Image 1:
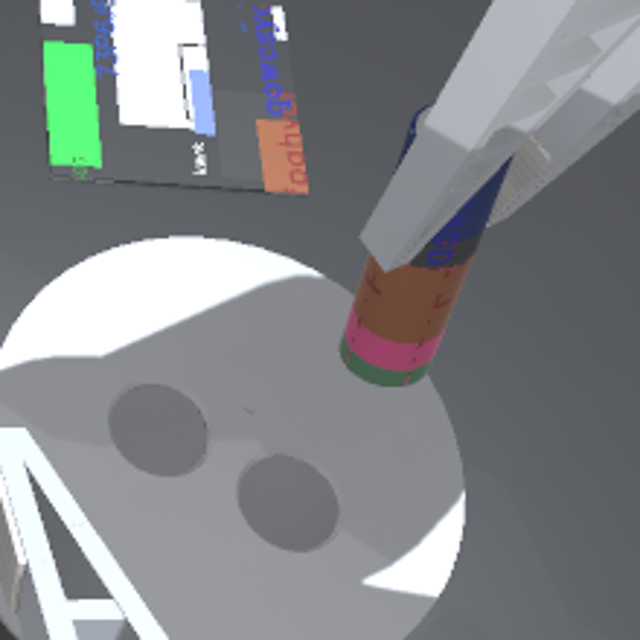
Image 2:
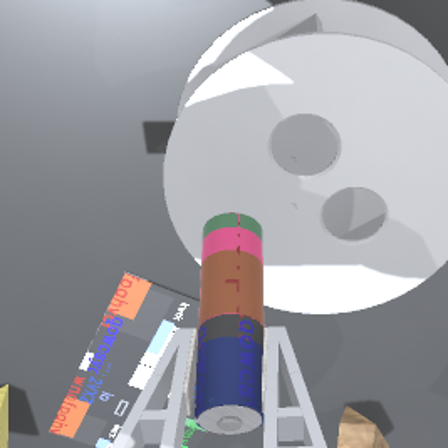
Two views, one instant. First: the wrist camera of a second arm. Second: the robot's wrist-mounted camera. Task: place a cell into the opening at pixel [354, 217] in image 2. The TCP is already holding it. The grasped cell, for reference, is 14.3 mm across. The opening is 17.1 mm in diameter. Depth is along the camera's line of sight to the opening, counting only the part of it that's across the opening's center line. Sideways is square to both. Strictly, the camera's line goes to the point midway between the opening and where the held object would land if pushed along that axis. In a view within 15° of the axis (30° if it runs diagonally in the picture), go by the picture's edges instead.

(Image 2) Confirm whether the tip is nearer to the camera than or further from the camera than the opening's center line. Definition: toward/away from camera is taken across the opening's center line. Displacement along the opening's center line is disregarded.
Nearer
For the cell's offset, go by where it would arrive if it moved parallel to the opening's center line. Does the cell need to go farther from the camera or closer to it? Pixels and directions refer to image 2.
Farther from the camera, by 8.8 mm.
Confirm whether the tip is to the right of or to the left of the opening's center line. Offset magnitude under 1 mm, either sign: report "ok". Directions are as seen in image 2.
Left
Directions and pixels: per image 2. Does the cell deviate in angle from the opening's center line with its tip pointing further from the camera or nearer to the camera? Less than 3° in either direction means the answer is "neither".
Nearer
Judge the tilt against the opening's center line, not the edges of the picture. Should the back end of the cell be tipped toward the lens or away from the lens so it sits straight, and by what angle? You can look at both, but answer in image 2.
Toward the lens, 17°
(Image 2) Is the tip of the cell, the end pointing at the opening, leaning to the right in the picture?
No
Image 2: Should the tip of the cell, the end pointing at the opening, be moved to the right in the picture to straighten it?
Yes
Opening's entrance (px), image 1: (161, 427)
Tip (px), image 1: (384, 355)
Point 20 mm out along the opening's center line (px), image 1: (200, 379)
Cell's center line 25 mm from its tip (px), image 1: (421, 251)
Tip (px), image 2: (232, 231)
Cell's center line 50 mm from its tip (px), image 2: (230, 420)
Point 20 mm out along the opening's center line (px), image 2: (359, 259)
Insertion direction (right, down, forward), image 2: [-0.03, -0.60, 0.80]
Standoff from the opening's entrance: 20.1 mm
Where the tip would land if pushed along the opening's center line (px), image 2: (237, 189)
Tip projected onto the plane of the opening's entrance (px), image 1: (333, 403)
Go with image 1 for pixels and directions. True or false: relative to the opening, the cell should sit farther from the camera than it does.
False
